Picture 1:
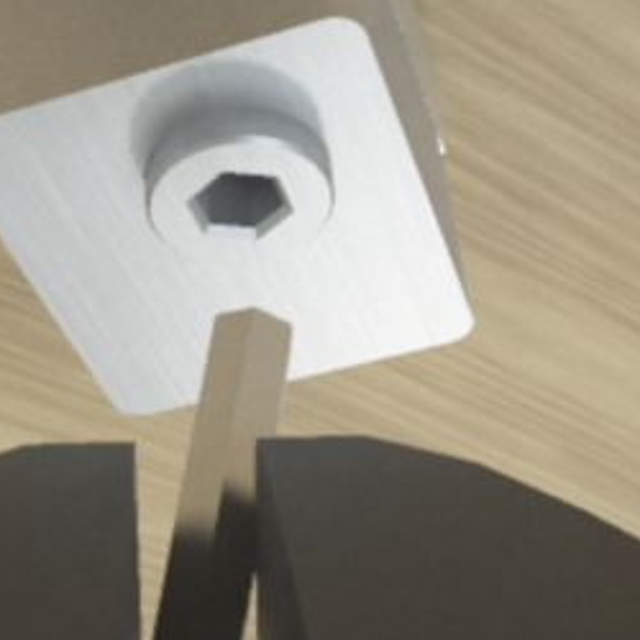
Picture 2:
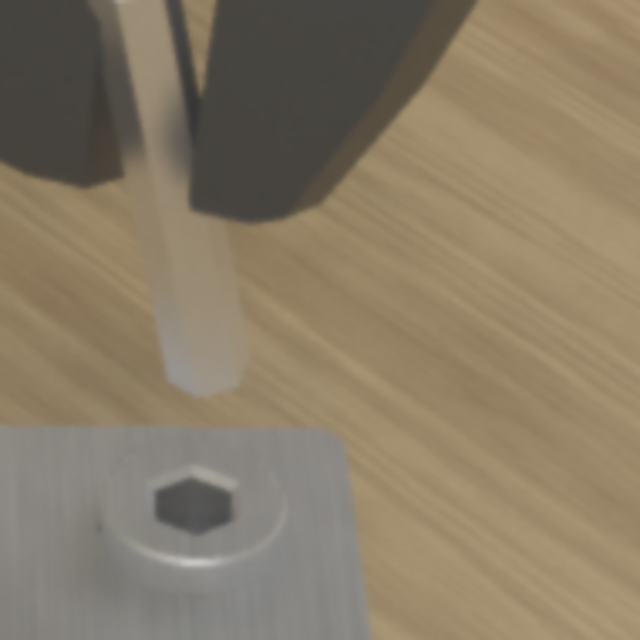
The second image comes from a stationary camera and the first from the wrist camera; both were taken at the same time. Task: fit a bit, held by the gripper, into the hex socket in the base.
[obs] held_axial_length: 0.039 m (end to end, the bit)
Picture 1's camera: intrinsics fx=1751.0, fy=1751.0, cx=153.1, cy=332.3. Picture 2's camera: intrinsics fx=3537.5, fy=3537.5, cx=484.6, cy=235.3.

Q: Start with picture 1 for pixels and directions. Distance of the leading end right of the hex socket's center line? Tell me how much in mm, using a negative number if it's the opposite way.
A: 0.3

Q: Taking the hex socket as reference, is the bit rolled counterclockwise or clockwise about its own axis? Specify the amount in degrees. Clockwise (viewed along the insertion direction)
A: clockwise, 19°

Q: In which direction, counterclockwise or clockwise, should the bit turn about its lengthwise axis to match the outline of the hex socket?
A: counterclockwise

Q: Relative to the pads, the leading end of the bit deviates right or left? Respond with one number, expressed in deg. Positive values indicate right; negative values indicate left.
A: 11

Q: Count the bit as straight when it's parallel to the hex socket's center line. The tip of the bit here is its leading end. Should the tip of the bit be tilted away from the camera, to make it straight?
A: Yes
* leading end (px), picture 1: (254, 328)
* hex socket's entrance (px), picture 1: (240, 206)
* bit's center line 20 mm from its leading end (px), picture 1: (212, 562)
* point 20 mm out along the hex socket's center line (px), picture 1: (257, 407)
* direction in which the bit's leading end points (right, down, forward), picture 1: [0.18, -0.82, 0.55]
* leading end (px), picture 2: (210, 373)
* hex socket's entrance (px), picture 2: (194, 499)
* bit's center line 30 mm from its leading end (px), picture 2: (148, 69)
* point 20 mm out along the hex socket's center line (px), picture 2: (211, 308)
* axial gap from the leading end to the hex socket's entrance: 13.0 mm
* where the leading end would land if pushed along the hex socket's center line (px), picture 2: (199, 495)
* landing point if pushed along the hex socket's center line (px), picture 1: (243, 201)
